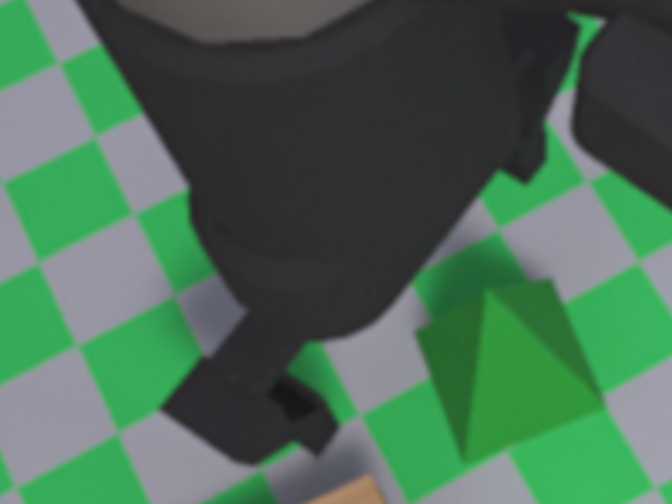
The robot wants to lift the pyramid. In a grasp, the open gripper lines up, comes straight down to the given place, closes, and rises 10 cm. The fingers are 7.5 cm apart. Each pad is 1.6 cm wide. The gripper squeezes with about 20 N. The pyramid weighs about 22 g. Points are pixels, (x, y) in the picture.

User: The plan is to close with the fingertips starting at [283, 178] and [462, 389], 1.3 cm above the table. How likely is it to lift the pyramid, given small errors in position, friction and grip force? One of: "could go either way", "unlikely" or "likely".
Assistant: unlikely
